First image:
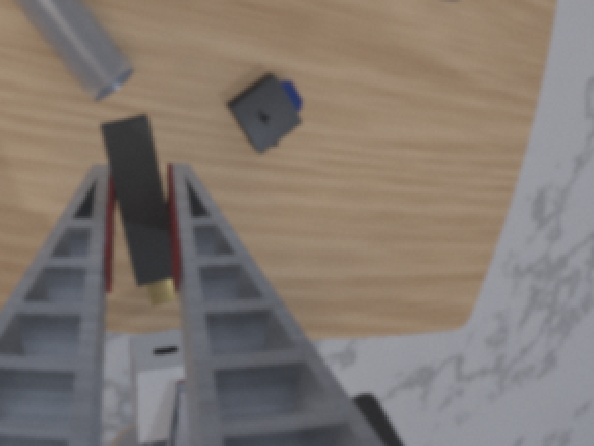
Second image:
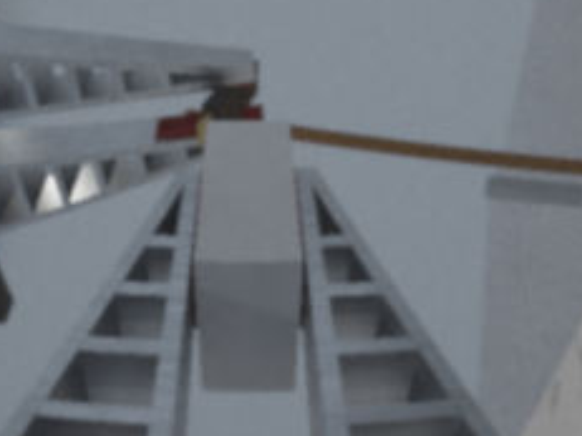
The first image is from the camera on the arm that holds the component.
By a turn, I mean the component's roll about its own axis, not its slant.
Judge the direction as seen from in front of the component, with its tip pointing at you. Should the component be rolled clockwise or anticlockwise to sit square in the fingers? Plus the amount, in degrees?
anticlockwise, 9°
